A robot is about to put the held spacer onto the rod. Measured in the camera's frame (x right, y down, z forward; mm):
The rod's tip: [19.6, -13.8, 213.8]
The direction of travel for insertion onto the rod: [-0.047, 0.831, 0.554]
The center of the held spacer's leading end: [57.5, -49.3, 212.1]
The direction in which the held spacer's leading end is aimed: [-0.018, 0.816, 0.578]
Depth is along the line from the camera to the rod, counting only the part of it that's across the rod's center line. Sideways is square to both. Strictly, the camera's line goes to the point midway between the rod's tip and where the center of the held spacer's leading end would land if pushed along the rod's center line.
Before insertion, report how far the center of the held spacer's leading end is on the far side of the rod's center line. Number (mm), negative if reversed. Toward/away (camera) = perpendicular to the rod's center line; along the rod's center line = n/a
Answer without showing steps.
25.7
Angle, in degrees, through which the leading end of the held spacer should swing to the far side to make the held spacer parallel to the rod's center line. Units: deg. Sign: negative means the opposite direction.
-2
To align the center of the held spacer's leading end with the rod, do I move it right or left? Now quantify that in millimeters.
Left, 31.7 mm
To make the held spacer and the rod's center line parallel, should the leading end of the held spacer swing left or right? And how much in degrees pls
Left, 1°
